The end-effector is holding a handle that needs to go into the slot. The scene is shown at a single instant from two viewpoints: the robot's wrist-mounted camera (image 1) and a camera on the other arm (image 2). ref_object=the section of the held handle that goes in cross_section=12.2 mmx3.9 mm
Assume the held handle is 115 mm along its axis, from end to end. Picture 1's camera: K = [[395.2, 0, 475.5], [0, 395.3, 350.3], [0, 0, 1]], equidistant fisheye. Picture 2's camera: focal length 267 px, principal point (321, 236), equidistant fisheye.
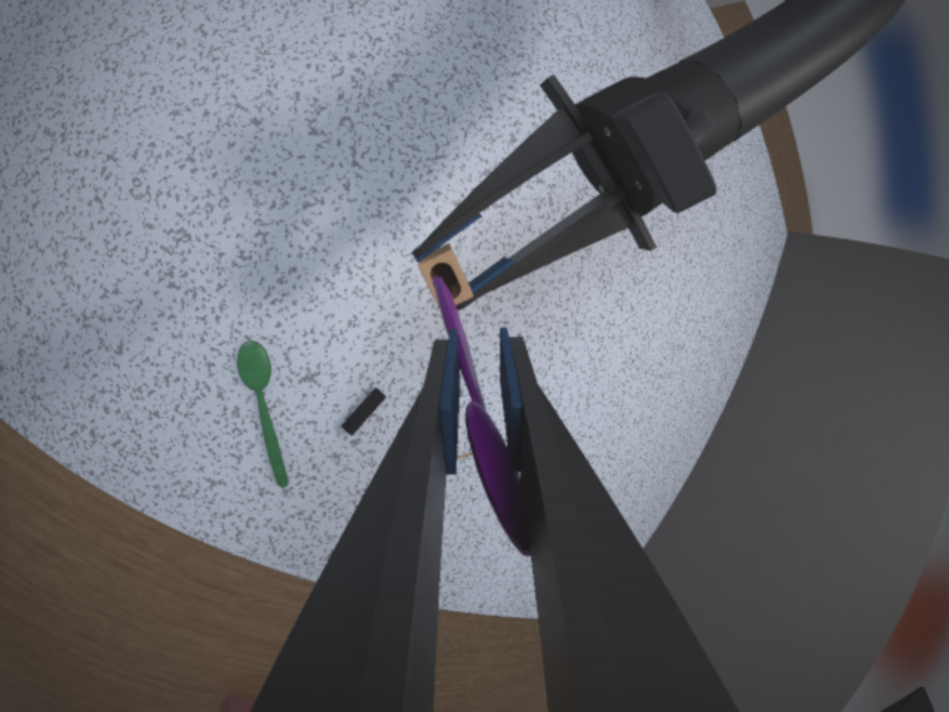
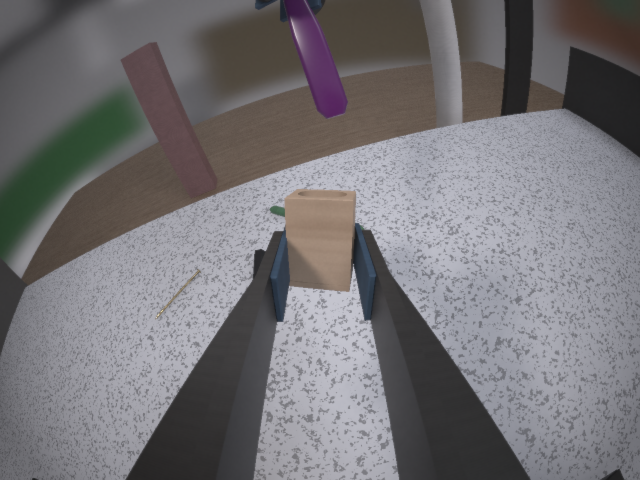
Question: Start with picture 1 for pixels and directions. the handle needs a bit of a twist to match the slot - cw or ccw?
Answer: cw
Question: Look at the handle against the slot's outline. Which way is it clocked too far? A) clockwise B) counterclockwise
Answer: B
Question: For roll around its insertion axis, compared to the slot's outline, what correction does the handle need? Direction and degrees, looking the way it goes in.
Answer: Clockwise 5°
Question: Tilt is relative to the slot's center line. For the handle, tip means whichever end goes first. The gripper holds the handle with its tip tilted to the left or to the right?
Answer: The tip is tilted to the left.
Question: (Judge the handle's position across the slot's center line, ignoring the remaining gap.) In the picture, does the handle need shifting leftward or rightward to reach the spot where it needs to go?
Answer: It needs shifting rightward.
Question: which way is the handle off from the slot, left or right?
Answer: left
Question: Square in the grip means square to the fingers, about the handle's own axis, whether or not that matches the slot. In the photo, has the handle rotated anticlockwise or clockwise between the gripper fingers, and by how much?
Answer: It has rotated 25° anticlockwise between the fingers.
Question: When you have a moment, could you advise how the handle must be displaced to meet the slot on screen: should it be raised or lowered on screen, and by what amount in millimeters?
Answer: Lowered, 5 mm
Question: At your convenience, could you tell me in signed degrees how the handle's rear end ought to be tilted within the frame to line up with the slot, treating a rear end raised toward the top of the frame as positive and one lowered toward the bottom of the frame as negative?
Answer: +15°
